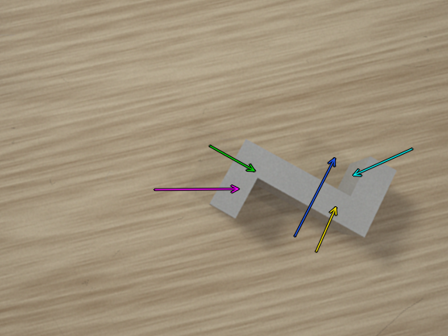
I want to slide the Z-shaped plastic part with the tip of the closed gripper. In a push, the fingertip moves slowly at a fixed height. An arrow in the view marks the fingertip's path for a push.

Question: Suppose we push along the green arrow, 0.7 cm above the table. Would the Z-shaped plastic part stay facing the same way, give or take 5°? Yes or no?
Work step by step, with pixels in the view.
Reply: The push goes from [210, 146] to [254, 170].
In the view, it goes mostly right.
The center of mass is at [297, 188].
The push's line passes through the center of mass.
Pushing right, through the center of mass, slides it with almost no turn.
Answer: Yes
